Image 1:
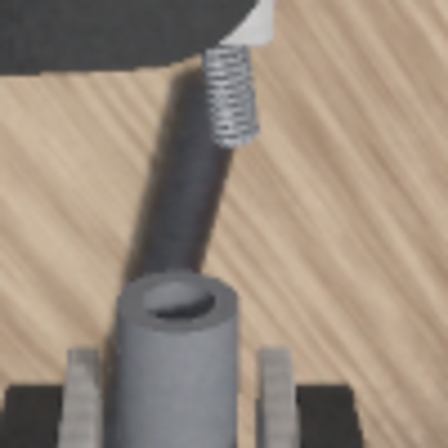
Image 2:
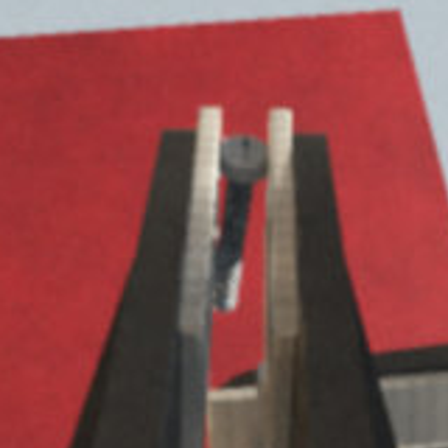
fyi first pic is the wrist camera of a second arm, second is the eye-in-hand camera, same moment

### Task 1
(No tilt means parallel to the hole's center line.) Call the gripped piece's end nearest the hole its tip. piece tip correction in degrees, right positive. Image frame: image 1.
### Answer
-7
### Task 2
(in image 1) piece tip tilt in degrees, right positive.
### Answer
7
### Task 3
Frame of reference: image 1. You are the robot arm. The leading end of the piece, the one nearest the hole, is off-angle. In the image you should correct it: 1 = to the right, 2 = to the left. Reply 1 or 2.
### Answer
2
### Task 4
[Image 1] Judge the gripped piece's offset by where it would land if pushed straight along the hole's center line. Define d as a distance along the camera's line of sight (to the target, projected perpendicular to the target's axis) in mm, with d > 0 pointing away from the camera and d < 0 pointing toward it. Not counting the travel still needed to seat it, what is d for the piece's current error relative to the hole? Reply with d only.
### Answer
8
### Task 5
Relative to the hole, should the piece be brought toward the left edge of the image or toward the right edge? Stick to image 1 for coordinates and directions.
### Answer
It should be brought toward the left edge.
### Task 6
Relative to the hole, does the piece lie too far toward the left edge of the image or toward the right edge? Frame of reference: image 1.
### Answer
It lies too far toward the right edge.
